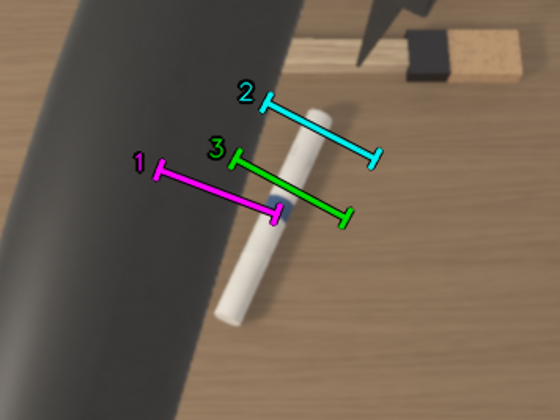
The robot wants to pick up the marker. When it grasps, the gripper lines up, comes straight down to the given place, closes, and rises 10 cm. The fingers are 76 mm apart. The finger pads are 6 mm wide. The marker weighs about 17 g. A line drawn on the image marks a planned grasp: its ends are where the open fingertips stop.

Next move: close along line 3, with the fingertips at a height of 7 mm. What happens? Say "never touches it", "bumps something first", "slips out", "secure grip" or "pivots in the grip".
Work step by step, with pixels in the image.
Open fingertips: (235, 158) and (346, 218)
Way in: clear.
The fingers overlap it by 9 mm from their tips.
Width at the pads: 15 mm
Once gripped, the pads press on it about 5° from head-on.
Weight: about 17 g
Center of mass: (275, 215), 20 mm horizontally from the middle of where it's gripped
The pads can hold that.
Answer: secure grip
